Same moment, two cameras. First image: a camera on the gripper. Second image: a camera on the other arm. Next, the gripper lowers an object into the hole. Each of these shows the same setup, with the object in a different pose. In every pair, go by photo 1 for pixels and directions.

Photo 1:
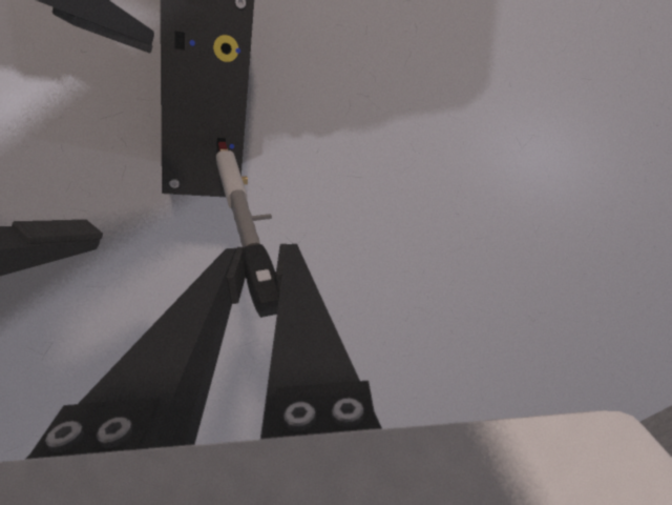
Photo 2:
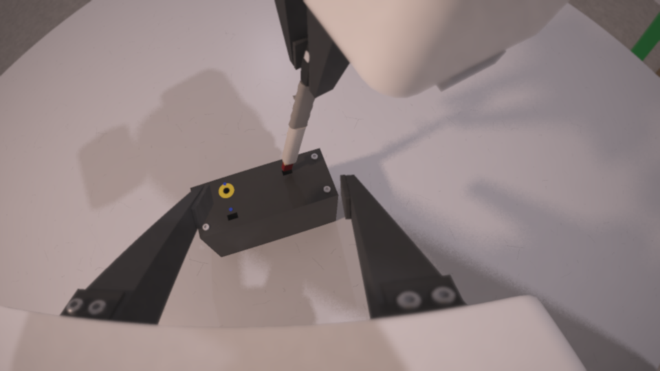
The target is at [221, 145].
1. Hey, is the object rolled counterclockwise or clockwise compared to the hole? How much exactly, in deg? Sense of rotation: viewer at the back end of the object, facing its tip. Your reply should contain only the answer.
Counterclockwise, 7°

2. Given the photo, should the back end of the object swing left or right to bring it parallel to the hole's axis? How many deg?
Left, 4°

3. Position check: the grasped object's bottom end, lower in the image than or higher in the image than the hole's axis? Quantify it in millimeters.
0 mm

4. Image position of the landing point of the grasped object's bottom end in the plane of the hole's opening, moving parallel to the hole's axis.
[221, 145]

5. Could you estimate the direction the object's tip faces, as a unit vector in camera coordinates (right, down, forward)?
[-0.33, -0.70, 0.63]

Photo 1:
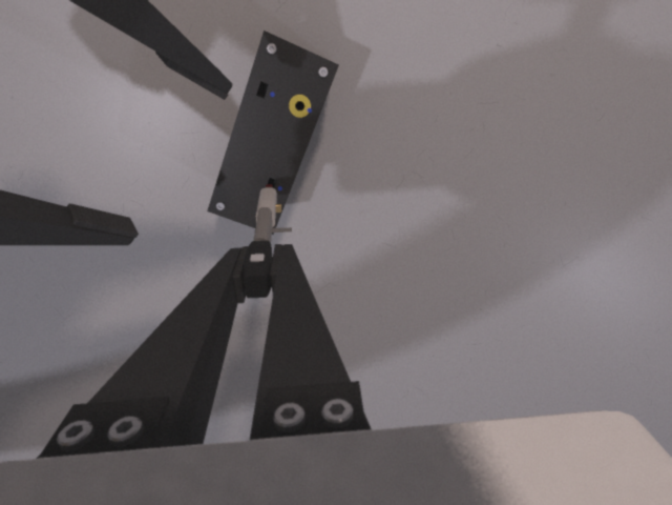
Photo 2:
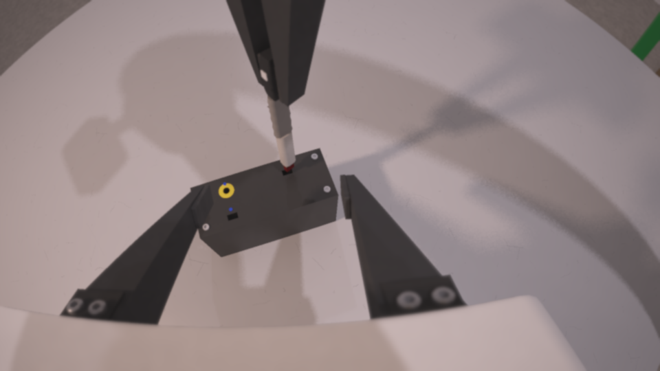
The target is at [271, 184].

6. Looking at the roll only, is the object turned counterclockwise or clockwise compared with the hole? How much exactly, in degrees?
Counterclockwise, 23°

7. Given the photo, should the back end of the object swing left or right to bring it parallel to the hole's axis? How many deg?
Left, 2°

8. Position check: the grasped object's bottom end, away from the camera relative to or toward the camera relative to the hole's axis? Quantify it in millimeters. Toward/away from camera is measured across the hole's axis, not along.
Away, 2 mm

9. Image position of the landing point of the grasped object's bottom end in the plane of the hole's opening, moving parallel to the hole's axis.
[270, 187]

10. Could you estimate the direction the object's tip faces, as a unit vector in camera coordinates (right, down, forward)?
[-0.09, -0.44, 0.89]

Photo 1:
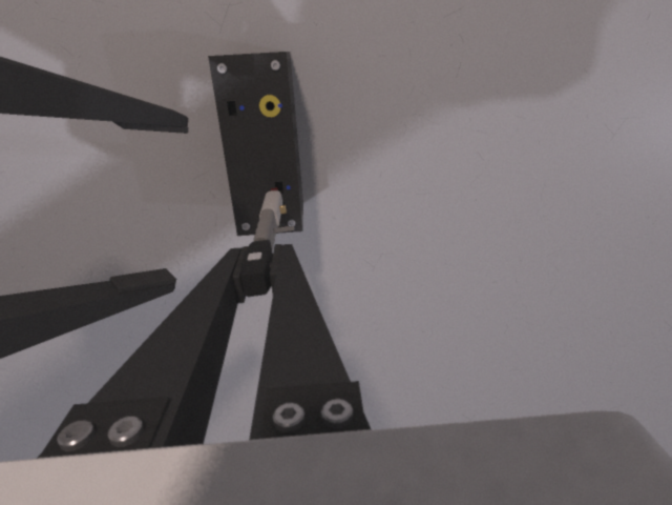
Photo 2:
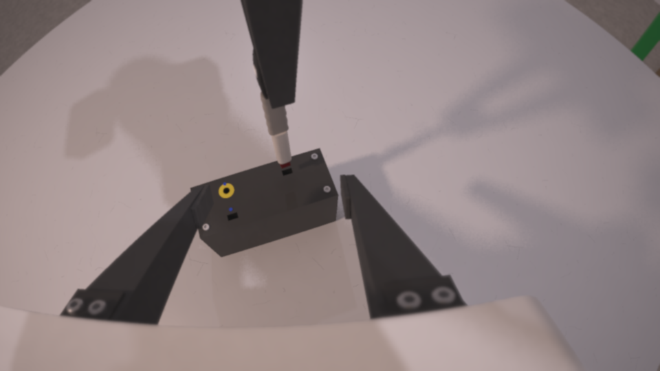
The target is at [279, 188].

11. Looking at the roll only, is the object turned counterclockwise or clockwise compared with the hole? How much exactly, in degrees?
Counterclockwise, 4°

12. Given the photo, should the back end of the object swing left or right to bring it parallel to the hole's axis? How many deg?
0°

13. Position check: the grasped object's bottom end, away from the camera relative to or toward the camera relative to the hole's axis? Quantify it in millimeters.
0 mm

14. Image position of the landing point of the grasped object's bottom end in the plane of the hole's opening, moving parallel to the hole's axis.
[276, 187]

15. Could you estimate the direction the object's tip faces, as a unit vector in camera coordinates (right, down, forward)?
[-0.06, -0.42, 0.91]

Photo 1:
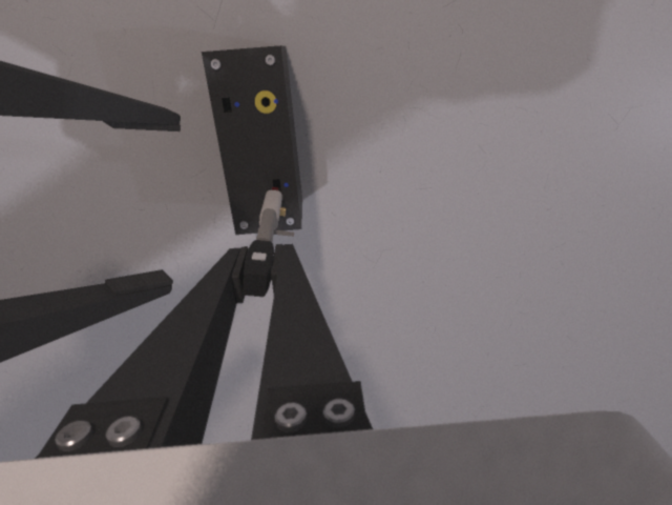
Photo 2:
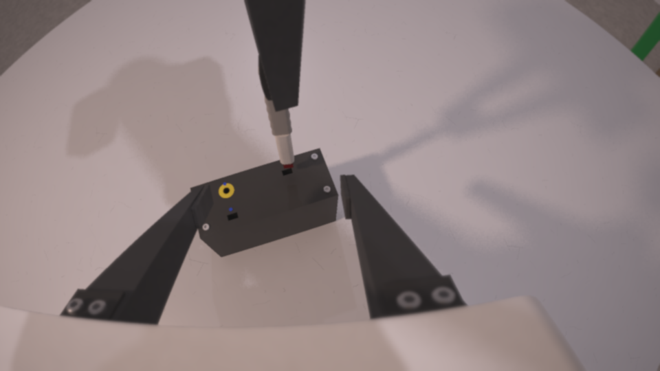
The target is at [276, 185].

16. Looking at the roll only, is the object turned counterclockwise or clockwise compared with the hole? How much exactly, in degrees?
Clockwise, 12°

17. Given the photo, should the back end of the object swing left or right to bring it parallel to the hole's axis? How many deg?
0°

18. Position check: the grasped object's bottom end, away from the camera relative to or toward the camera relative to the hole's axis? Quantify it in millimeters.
Away, 1 mm

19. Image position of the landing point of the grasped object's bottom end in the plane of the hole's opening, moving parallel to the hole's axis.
[276, 188]

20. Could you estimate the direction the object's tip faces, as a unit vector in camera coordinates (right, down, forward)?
[-0.06, -0.43, 0.90]

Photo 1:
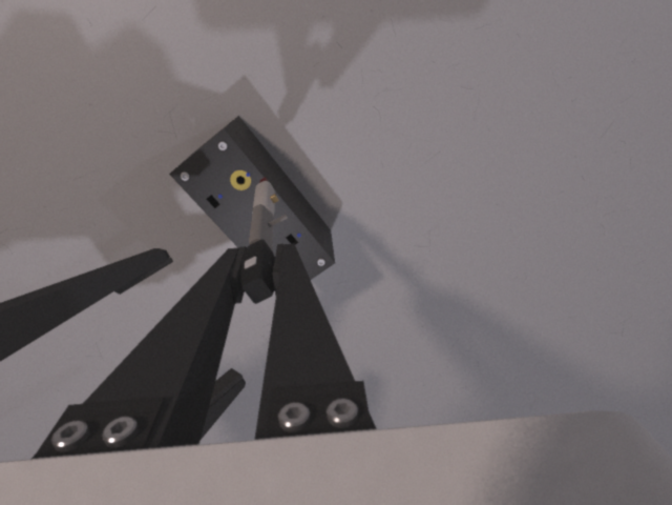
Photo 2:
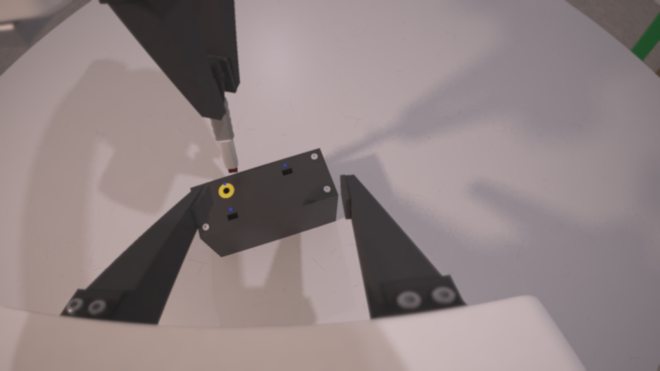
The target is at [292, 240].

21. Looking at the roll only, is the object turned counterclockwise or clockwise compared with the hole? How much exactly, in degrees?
Clockwise, 9°

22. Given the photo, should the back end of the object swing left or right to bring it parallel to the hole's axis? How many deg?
Left, 4°

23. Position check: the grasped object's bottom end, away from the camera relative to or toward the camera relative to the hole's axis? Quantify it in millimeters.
Toward, 29 mm

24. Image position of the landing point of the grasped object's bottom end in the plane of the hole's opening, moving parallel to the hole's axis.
[266, 180]

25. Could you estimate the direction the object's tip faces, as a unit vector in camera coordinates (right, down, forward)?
[-0.11, -0.49, 0.86]
